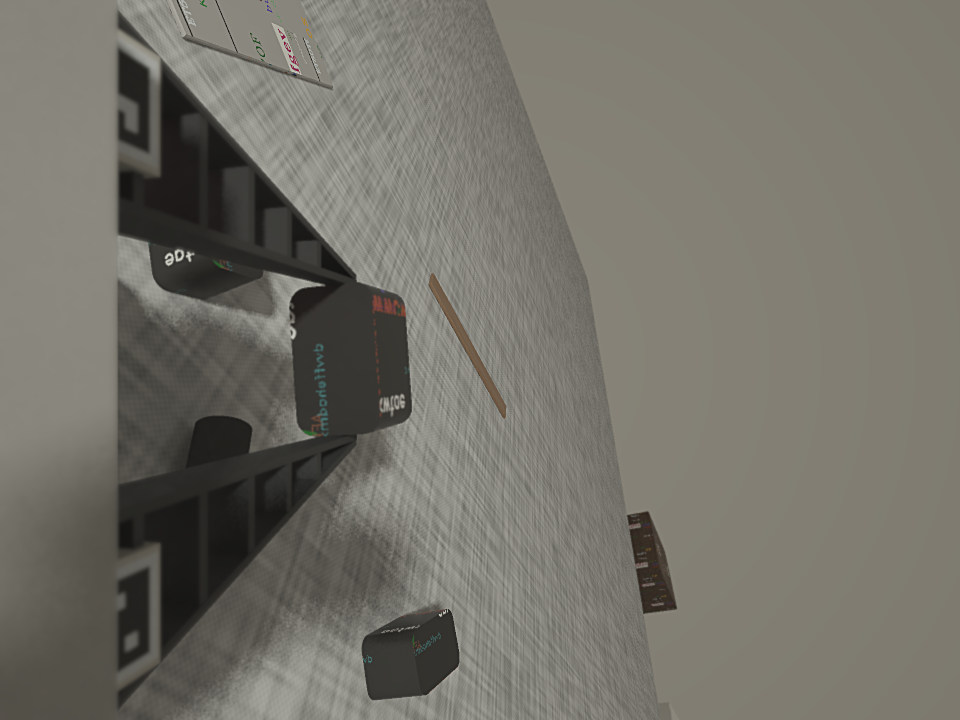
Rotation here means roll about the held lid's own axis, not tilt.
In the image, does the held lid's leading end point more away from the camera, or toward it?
away

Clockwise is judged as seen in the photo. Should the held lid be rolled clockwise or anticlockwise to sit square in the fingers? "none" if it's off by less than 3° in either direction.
clockwise

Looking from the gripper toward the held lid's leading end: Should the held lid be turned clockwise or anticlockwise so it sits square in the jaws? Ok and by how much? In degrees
clockwise, 4°
